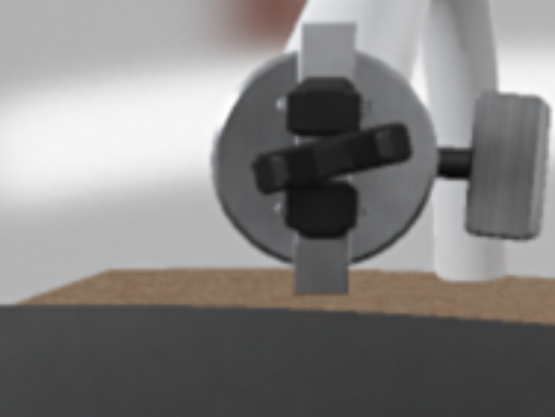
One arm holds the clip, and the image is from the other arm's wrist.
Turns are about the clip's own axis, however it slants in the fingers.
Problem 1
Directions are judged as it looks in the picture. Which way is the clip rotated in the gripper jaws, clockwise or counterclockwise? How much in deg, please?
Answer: 14 degrees counterclockwise
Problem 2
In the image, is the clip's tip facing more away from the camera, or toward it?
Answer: Toward
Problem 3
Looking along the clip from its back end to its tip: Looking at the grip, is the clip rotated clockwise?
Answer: Yes
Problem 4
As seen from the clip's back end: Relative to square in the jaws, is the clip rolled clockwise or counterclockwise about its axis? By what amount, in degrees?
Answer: 14 degrees clockwise
